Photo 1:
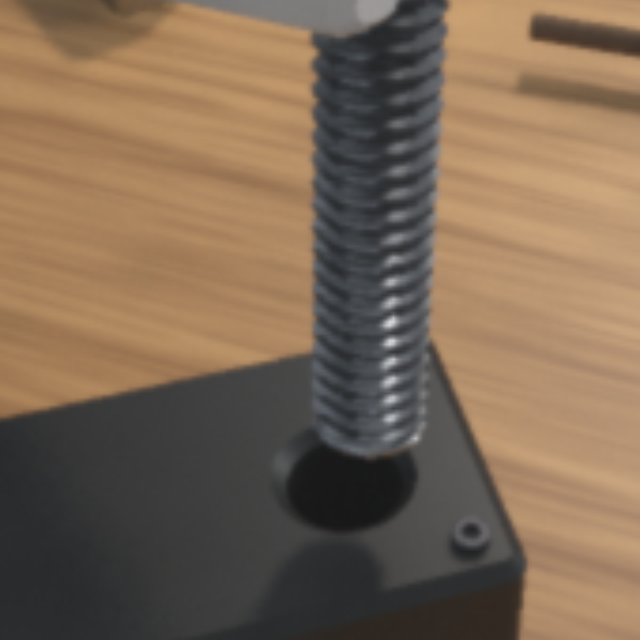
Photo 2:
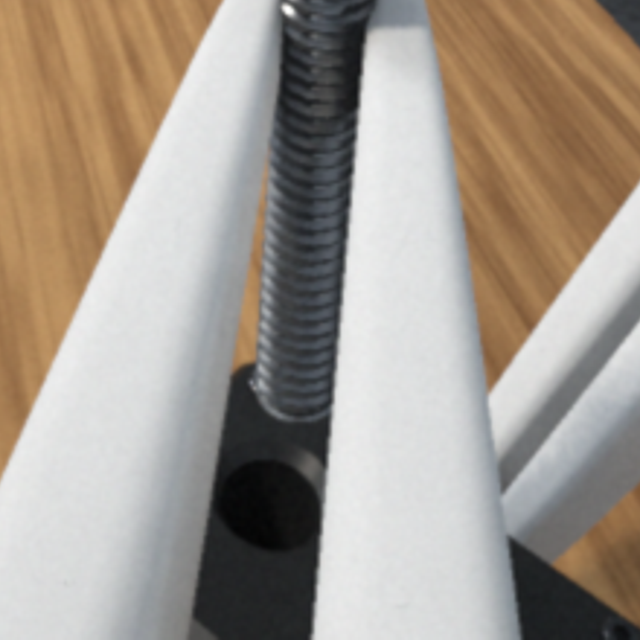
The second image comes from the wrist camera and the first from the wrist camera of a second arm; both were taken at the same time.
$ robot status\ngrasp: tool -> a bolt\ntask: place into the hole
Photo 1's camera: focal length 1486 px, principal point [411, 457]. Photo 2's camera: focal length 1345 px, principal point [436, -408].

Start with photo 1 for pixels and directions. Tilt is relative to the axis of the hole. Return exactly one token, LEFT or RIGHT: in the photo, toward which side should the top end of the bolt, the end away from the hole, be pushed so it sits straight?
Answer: LEFT
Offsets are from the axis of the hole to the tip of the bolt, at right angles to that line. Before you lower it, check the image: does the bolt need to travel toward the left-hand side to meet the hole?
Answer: Yes
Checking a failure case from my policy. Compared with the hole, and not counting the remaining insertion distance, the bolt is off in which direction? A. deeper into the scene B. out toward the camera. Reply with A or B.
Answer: B
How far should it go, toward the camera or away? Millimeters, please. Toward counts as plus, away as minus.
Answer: -3 mm
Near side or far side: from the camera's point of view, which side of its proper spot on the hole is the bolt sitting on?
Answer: Near side
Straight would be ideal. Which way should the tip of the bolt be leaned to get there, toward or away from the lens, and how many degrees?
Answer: Away from the lens, 12°
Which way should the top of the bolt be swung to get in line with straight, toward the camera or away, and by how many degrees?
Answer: Toward the camera, 12°
